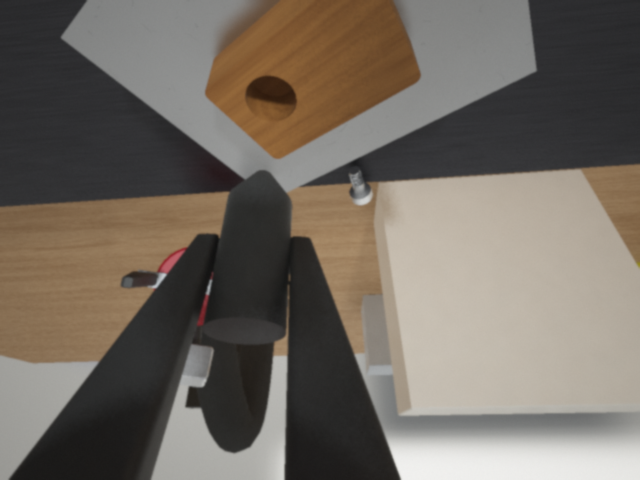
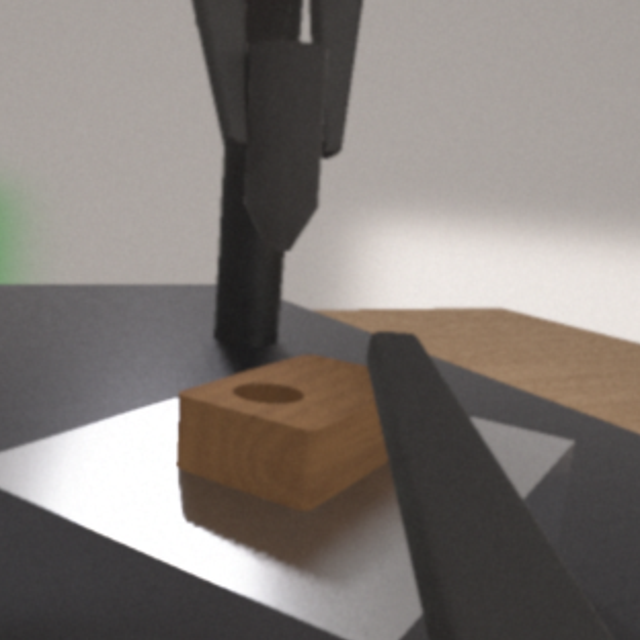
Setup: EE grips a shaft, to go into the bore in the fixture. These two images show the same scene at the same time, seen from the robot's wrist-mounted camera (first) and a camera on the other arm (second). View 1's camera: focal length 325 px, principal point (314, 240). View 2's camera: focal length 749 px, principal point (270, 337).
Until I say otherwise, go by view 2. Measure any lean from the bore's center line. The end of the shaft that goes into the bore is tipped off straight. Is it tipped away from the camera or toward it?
toward

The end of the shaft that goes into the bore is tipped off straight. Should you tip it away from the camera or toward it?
away

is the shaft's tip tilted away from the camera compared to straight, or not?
no
